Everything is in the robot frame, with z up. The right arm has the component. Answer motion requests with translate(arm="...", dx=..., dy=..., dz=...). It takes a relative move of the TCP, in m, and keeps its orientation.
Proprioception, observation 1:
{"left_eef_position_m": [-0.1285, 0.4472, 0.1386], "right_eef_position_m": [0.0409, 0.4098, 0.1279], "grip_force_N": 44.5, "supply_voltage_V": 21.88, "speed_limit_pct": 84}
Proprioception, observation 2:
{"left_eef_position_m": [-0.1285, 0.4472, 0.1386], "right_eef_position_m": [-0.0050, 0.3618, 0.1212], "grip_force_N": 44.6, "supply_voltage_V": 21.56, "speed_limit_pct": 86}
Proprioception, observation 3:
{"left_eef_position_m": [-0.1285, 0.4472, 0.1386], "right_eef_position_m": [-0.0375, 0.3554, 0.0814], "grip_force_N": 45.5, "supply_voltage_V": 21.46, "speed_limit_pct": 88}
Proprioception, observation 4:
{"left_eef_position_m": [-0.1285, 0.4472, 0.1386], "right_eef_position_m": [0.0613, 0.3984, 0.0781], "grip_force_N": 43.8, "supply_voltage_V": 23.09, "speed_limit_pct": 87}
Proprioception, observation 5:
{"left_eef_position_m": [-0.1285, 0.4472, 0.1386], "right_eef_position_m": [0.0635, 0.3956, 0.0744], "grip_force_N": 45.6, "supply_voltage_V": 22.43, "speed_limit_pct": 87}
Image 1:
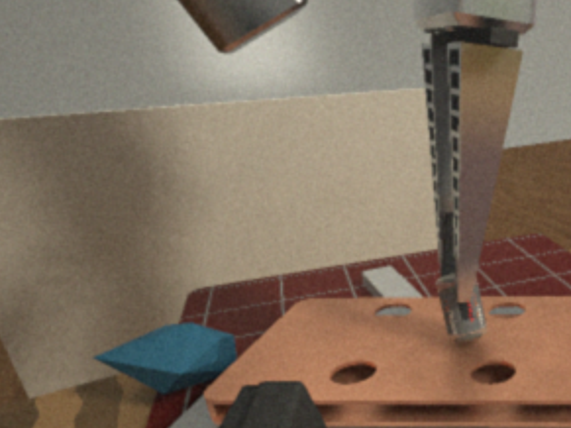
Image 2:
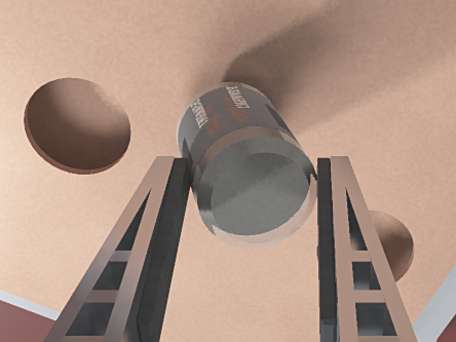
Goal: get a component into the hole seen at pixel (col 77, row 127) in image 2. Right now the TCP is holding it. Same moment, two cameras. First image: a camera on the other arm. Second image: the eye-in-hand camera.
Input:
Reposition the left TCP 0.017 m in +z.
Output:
translate(arm="left", dx=0.0000, dy=0.0000, dz=0.0170)
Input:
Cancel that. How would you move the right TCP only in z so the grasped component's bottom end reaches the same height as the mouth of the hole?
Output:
translate(arm="right", dx=0.0000, dy=0.0000, dz=-0.0039)
